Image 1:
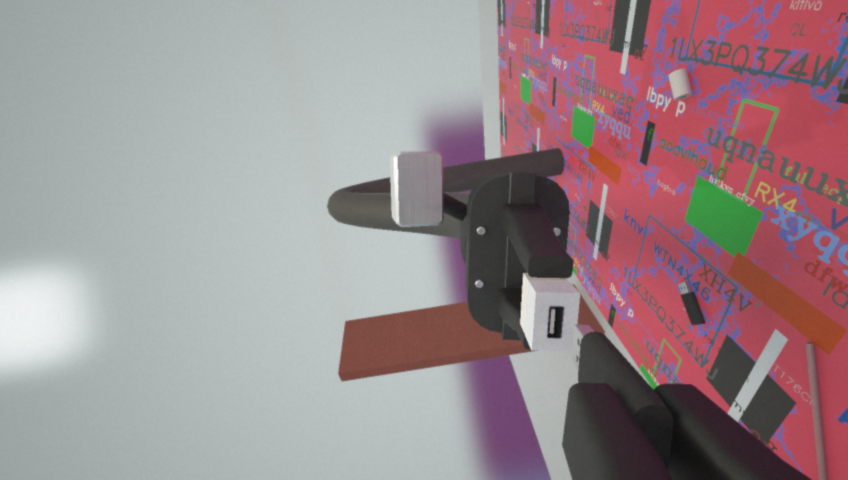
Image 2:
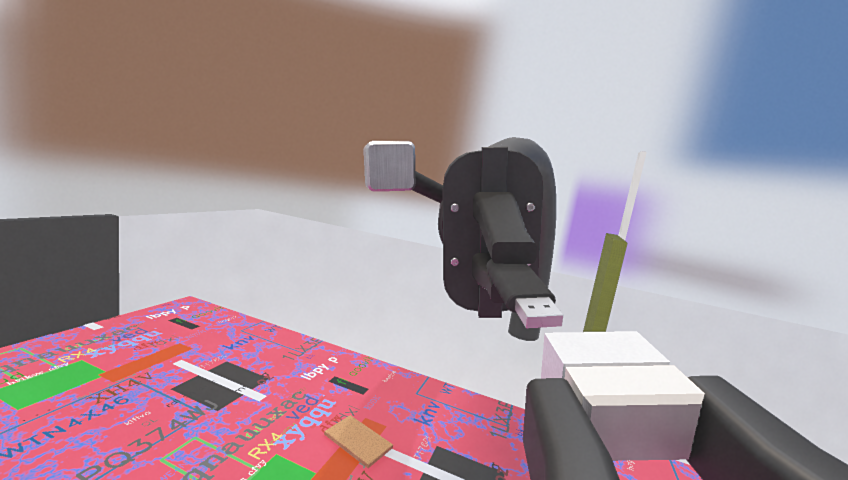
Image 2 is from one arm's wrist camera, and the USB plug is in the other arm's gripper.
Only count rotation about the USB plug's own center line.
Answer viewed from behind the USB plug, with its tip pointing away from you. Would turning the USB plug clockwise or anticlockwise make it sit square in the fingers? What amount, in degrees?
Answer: 0°
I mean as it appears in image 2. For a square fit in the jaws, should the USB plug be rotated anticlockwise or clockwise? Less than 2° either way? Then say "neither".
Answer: neither
